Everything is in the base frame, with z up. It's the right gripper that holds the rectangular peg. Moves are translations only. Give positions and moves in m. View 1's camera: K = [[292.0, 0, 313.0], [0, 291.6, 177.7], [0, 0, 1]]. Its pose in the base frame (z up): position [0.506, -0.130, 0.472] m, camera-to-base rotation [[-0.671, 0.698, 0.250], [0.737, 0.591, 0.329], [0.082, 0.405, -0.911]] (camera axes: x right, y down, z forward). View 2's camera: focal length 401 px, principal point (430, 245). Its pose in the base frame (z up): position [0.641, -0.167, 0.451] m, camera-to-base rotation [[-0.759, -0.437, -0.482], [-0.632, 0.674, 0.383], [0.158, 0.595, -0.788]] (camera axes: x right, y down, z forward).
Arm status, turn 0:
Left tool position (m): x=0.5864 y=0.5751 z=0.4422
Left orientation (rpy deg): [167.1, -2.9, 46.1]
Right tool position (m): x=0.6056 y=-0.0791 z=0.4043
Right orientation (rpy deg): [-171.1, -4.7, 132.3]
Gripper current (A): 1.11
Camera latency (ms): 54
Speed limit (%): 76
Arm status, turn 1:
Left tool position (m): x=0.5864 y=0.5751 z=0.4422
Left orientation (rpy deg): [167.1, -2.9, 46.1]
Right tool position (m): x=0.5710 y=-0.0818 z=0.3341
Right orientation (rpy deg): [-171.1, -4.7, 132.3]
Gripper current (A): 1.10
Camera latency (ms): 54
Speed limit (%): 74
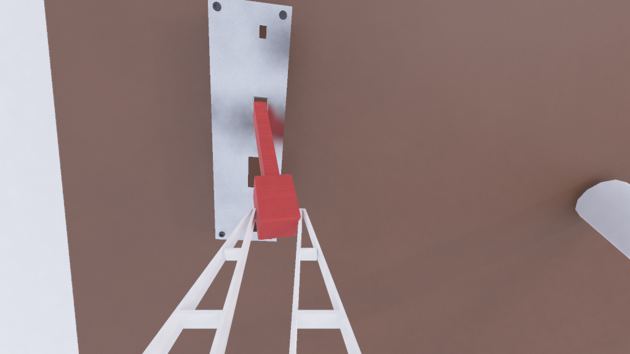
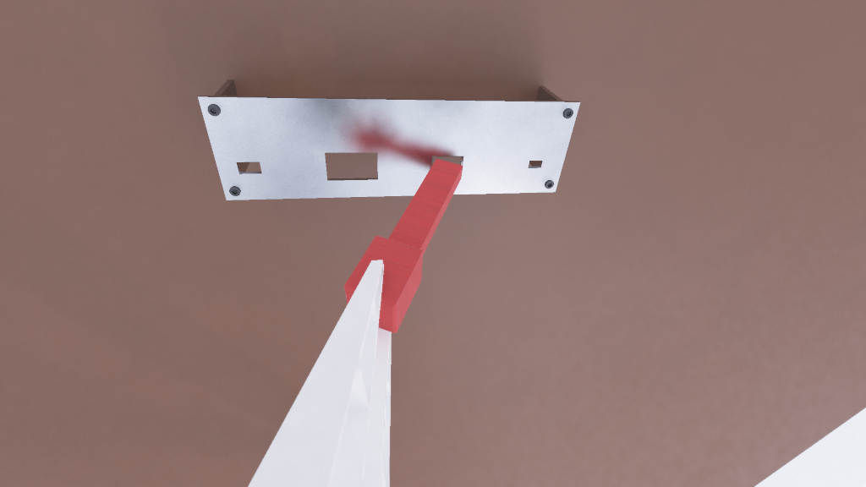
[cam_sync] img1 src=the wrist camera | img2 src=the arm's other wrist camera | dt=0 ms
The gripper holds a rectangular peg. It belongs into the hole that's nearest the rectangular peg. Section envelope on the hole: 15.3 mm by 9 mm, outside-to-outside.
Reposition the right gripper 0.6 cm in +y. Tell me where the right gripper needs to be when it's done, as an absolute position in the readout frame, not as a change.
x=0.5710 y=-0.0758 z=0.3341

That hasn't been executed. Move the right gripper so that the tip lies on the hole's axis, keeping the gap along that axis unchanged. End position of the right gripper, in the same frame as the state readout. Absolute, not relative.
x=0.5708 y=-0.0815 z=0.3341

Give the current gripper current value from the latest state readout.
1.10 A
